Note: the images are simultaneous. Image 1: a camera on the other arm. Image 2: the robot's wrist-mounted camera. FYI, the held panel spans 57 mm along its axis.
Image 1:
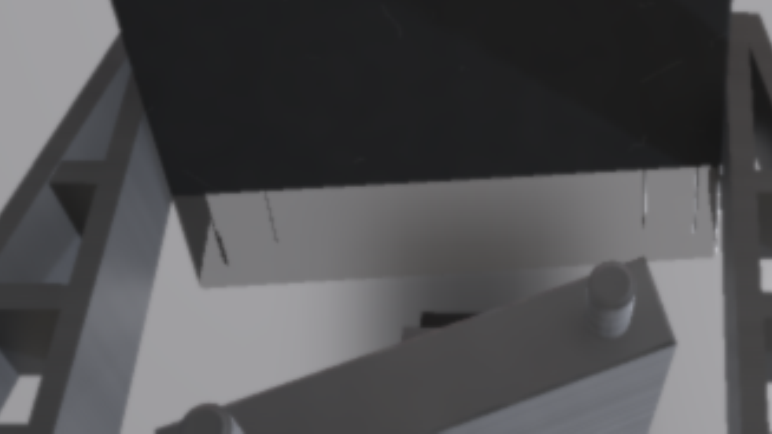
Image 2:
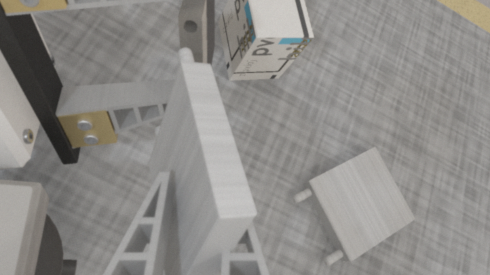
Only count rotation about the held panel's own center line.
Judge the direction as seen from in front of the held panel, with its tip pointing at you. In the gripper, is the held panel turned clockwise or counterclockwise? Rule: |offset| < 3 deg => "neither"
counterclockwise
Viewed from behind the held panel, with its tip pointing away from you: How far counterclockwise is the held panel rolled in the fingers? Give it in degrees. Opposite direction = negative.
-20
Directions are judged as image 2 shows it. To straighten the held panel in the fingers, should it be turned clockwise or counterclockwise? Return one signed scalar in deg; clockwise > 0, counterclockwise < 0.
-20
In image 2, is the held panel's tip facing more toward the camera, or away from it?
away
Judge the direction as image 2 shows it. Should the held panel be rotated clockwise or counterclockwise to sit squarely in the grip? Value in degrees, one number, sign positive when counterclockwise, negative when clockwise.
+20
